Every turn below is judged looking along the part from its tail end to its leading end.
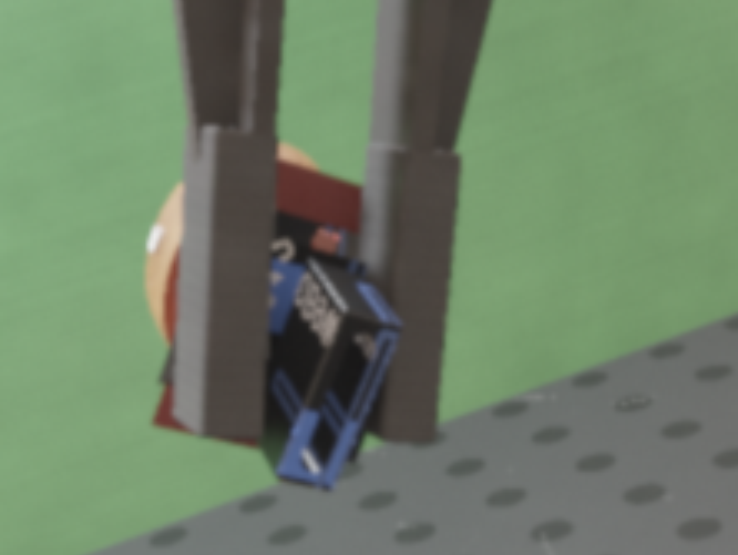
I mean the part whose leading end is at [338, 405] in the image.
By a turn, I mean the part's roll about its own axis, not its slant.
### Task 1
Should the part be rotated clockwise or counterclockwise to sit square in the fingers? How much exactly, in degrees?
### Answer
Clockwise, 12 deg
